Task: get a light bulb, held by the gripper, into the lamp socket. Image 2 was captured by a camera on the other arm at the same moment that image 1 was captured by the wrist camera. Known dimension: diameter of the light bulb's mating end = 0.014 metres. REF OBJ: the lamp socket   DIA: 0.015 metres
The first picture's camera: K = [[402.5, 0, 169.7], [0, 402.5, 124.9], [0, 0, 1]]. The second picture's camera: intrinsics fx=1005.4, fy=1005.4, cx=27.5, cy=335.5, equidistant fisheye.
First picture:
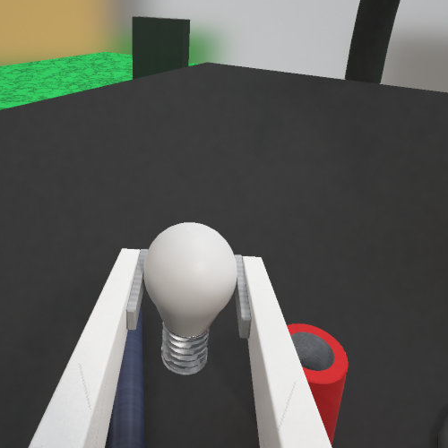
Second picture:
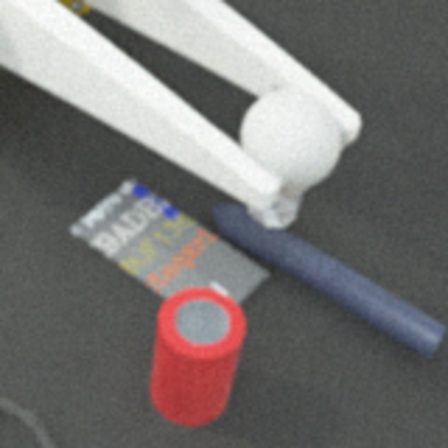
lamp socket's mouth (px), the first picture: (309, 350)
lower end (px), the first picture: (183, 357)
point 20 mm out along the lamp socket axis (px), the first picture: (318, 300)
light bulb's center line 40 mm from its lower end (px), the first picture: (192, 239)
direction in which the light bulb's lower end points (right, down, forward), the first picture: [-0.05, 0.96, 0.26]
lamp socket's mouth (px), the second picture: (202, 321)
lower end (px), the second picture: (272, 209)
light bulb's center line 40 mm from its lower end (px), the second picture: (298, 113)
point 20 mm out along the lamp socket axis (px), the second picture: (210, 276)
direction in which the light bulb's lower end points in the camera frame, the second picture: [0.03, 0.51, 0.86]
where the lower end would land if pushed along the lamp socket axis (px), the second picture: (269, 220)
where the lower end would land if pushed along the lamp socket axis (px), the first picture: (183, 370)
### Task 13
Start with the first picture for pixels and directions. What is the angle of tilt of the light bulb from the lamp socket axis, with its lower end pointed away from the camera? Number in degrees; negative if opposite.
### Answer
-3.1
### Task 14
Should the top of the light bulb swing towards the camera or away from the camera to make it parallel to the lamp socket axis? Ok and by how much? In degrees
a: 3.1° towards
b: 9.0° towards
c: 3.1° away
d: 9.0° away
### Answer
a
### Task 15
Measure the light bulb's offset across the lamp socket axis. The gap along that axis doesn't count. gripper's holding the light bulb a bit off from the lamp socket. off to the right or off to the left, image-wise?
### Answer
to the left
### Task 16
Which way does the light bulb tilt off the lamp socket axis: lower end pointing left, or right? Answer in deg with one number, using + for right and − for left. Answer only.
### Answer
-0.8
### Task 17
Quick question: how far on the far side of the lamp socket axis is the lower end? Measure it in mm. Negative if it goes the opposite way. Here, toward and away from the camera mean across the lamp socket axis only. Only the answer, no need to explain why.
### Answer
-19
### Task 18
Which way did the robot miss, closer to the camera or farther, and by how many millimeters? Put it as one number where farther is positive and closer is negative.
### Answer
-19 mm
